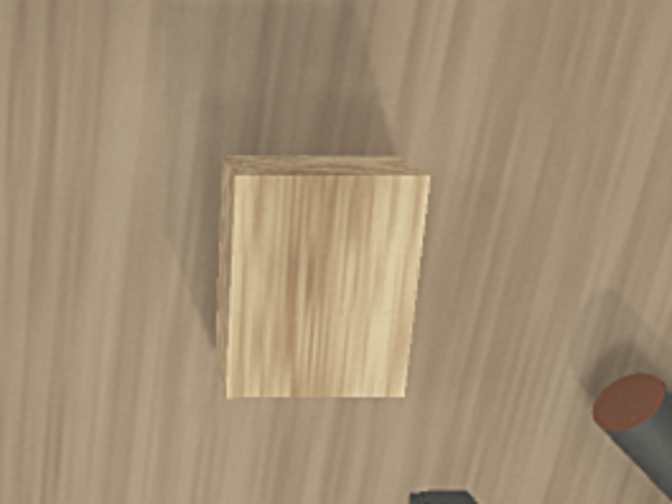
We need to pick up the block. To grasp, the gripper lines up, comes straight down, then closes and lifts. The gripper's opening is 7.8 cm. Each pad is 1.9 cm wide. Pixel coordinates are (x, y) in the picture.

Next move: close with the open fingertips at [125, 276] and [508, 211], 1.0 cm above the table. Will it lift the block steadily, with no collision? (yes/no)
yes
